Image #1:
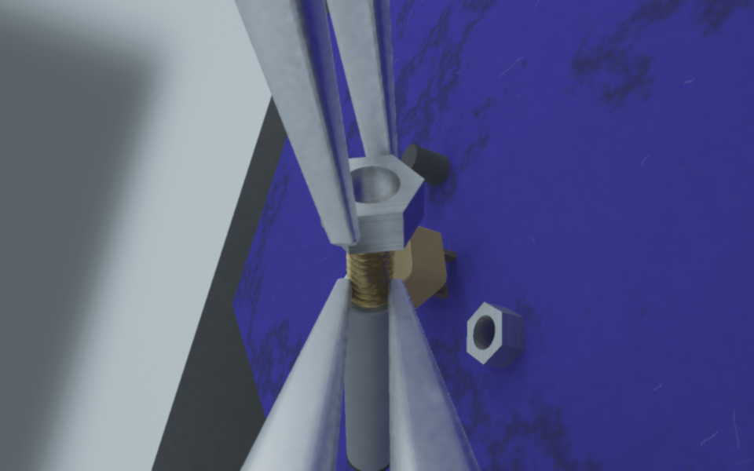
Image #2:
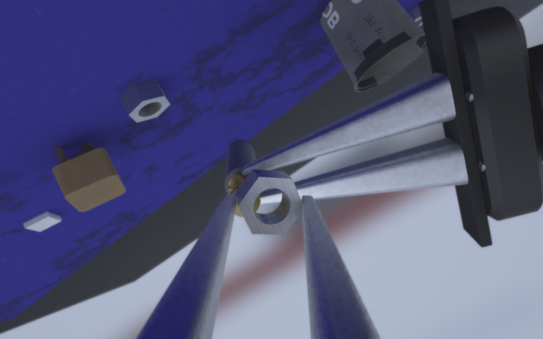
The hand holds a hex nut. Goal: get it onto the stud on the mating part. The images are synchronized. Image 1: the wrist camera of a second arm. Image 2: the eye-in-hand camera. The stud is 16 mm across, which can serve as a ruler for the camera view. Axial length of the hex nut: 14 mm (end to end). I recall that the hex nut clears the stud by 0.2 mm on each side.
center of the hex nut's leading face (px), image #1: (373, 221)
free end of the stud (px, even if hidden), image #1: (371, 216)
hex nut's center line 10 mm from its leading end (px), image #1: (370, 194)
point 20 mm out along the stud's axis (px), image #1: (371, 157)
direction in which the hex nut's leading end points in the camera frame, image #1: [0.05, 0.73, 0.68]
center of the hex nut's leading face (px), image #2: (264, 197)
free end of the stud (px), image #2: (244, 202)
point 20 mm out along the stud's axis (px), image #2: (245, 217)
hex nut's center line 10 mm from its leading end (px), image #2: (270, 203)
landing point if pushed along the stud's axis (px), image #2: (264, 194)
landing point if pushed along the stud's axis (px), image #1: (372, 234)

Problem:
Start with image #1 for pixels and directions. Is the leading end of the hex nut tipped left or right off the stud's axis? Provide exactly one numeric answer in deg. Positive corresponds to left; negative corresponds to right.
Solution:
-4

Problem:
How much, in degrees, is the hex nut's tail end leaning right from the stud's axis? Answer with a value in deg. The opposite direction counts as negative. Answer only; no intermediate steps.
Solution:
-4

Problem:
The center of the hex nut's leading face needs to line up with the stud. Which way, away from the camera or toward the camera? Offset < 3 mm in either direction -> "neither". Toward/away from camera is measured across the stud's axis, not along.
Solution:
away

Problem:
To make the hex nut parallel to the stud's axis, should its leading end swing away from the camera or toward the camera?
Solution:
toward

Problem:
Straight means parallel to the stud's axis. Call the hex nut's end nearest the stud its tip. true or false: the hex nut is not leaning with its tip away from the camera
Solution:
false

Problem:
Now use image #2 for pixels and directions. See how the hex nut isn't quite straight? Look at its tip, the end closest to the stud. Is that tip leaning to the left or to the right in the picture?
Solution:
Left

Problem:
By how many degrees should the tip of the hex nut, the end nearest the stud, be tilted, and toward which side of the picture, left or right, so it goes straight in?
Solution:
9° to the right
